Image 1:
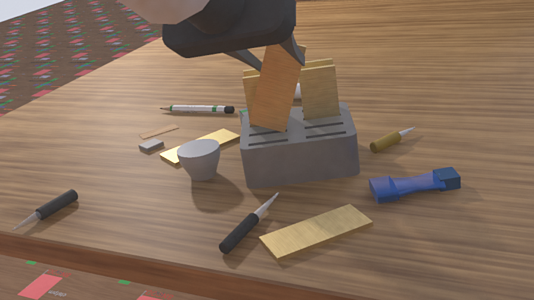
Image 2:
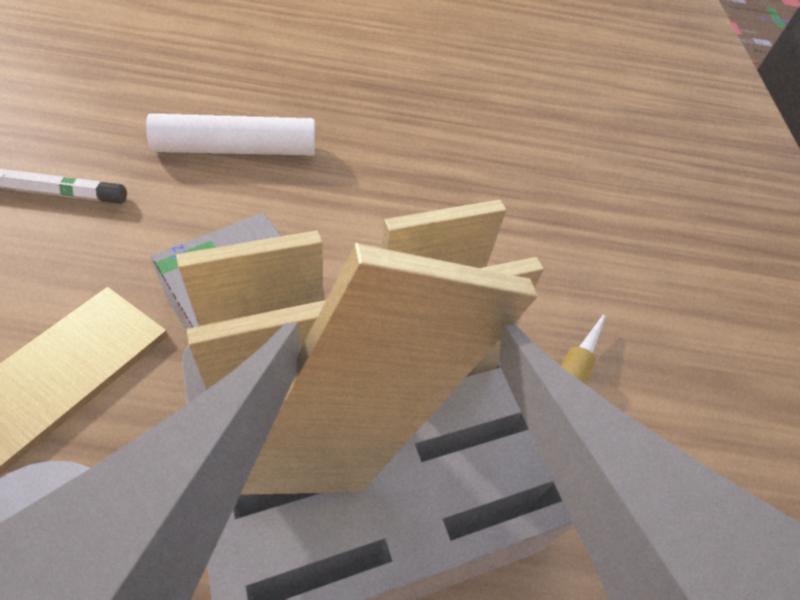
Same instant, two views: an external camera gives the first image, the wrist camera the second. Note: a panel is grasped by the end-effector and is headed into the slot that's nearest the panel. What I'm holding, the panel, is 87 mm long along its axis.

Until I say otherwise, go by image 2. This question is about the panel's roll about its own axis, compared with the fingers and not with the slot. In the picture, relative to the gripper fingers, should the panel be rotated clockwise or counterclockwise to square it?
It should be rotated clockwise.
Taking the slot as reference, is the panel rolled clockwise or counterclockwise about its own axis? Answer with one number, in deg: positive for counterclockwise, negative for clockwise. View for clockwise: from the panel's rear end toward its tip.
-8.6
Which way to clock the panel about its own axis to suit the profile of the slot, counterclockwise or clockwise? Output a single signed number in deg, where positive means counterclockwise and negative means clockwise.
8.6
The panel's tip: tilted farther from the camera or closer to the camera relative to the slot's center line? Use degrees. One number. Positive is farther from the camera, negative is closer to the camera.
-3.0
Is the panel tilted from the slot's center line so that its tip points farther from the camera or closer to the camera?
closer
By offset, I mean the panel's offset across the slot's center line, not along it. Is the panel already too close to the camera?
Yes
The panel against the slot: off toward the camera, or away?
toward the camera
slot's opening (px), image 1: (268, 132)
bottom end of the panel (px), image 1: (267, 127)
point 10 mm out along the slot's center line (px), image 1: (266, 123)
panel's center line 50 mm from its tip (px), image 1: (278, 79)
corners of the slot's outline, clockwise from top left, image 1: (249, 134), (287, 129), (287, 131), (248, 136)
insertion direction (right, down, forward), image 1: [0.14, 0.90, 0.41]
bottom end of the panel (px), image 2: (300, 485)
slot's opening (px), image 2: (300, 488)
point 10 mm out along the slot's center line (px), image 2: (299, 476)
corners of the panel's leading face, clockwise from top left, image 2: (233, 478), (359, 477), (362, 492), (233, 494)
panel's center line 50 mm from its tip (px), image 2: (371, 386)
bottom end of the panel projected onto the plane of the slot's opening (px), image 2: (301, 493)
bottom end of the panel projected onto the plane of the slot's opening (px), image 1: (268, 133)
